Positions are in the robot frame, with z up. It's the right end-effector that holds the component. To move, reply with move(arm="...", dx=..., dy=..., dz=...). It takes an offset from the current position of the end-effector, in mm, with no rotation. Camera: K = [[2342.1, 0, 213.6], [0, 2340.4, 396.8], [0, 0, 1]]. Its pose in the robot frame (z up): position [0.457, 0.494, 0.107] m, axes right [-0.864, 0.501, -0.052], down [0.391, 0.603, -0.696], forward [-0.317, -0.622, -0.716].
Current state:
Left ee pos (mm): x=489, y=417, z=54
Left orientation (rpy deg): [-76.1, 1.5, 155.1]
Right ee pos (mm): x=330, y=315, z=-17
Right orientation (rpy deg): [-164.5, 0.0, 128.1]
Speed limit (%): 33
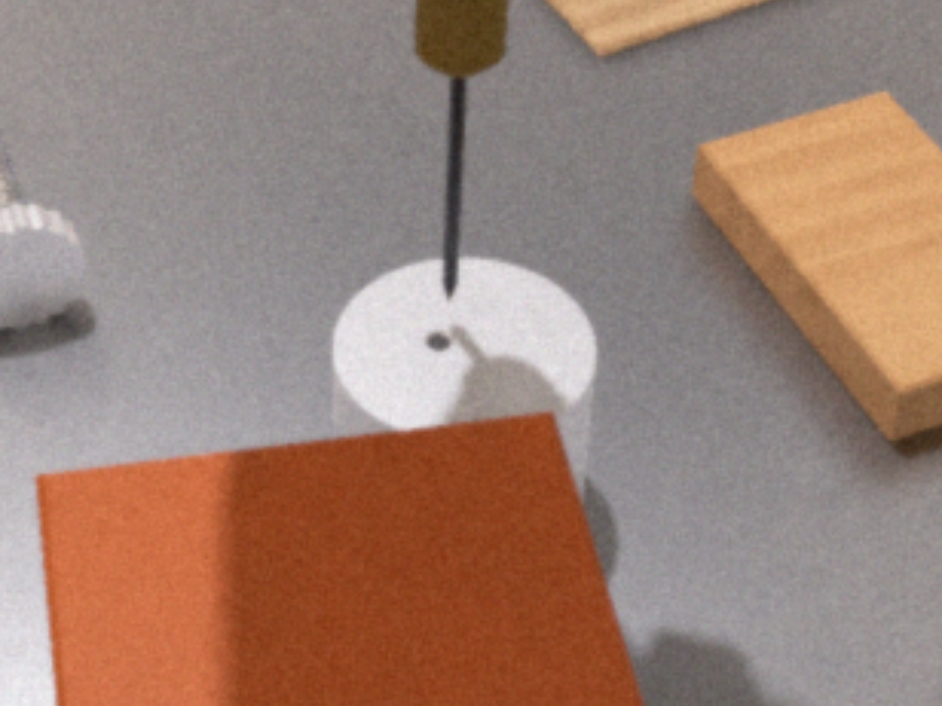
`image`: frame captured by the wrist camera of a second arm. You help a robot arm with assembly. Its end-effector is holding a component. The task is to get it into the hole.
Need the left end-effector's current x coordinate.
489
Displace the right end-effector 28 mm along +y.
move(arm="right", dx=0, dy=28, dz=0)
